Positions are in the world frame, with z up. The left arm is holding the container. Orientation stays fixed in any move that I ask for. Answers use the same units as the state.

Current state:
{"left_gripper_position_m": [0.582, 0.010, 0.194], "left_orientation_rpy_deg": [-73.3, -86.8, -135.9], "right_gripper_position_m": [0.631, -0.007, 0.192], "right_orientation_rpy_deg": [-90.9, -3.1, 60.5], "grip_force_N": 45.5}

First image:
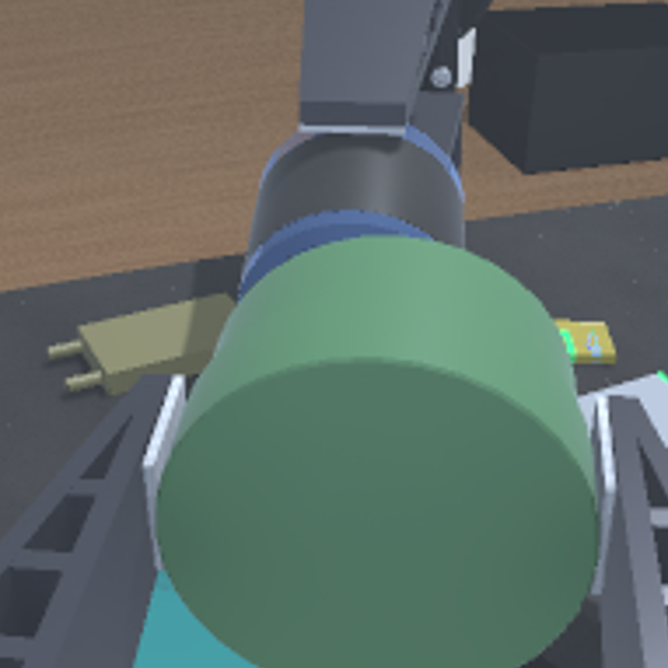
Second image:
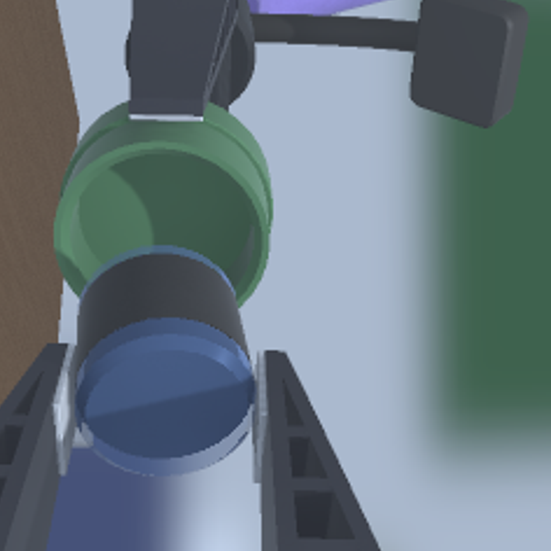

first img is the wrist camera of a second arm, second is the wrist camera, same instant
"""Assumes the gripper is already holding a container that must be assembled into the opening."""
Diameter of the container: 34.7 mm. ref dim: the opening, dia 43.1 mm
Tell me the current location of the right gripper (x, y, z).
[0.631, -0.007, 0.192]
